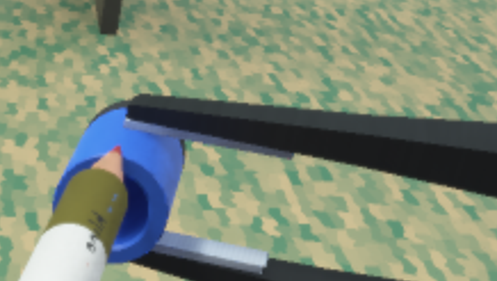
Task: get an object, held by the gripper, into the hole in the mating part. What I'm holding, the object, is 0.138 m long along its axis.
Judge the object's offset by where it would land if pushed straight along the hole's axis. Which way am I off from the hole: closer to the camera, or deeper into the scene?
Closer to the camera.
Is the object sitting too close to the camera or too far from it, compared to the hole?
Too close
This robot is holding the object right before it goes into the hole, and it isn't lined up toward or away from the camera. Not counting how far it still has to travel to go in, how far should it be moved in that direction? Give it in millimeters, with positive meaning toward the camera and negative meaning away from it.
-15.0 mm
